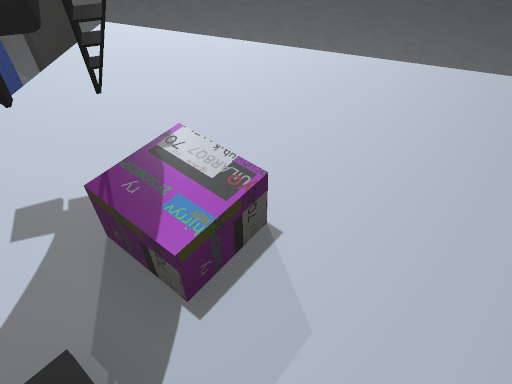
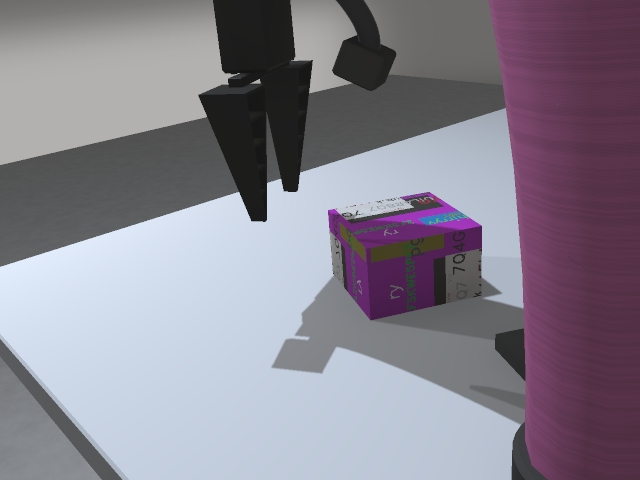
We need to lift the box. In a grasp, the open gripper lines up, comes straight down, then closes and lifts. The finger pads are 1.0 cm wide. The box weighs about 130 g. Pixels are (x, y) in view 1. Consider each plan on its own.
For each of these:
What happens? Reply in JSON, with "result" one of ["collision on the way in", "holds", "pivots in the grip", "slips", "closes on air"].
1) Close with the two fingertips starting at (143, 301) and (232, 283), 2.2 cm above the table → {"result": "slips"}
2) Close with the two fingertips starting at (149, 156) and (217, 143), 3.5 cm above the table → {"result": "slips"}
